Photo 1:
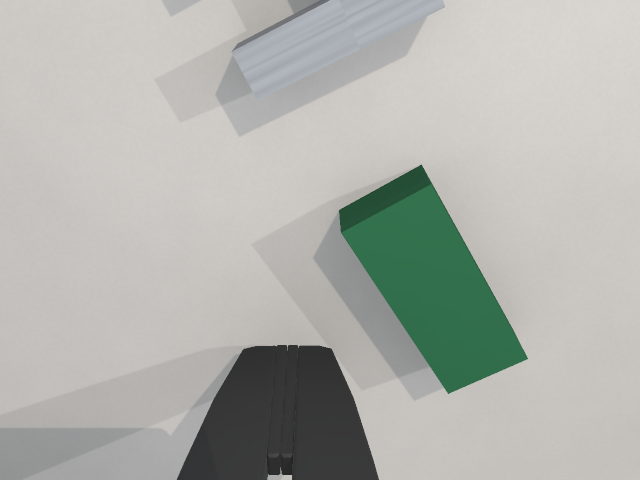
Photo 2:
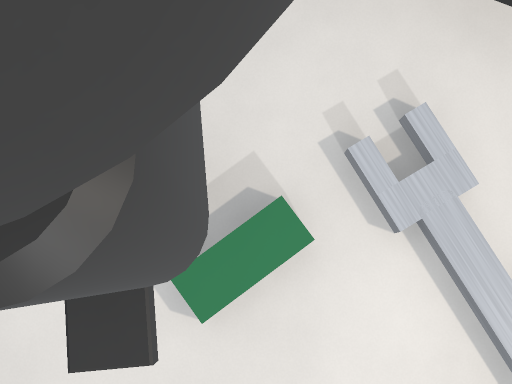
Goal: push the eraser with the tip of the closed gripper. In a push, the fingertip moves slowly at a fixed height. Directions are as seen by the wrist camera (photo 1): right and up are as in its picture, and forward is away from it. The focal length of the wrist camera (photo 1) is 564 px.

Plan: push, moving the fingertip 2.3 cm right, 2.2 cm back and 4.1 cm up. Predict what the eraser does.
It slides, and turns clockwise by about 40° (seen from above).

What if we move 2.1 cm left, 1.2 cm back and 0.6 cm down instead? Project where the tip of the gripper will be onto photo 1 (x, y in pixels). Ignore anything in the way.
(191, 392)
